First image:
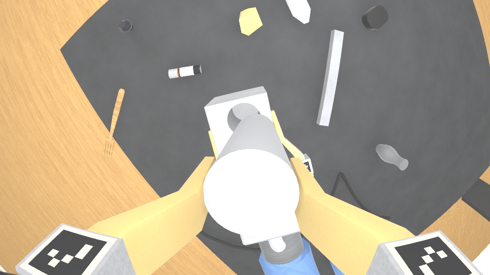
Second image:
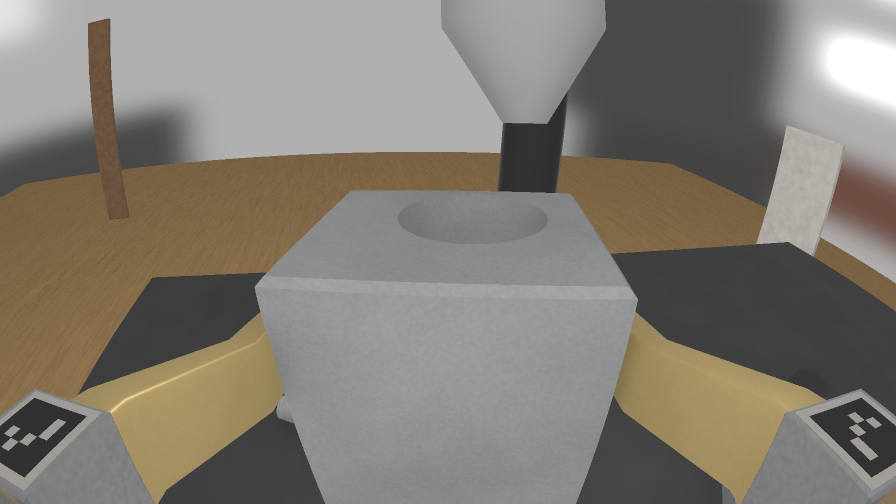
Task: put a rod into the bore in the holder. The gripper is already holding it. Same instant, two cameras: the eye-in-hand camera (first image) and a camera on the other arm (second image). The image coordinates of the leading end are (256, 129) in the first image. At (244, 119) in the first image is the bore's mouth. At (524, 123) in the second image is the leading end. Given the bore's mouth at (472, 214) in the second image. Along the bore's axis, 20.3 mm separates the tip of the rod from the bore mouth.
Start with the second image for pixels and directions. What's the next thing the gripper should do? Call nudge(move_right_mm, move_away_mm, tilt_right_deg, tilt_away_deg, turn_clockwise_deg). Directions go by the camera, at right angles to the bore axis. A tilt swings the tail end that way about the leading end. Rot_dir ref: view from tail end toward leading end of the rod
nudge(-9.9, 5.7, 1, -7, 0)
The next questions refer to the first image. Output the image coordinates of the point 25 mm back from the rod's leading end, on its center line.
(255, 134)
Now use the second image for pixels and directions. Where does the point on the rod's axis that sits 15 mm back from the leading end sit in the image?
(523, 44)
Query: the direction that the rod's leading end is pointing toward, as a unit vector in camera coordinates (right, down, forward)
[0.01, 0.96, 0.29]
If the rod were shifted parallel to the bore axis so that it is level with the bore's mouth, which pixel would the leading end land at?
(520, 225)
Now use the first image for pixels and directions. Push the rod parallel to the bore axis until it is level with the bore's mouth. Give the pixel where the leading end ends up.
(255, 123)
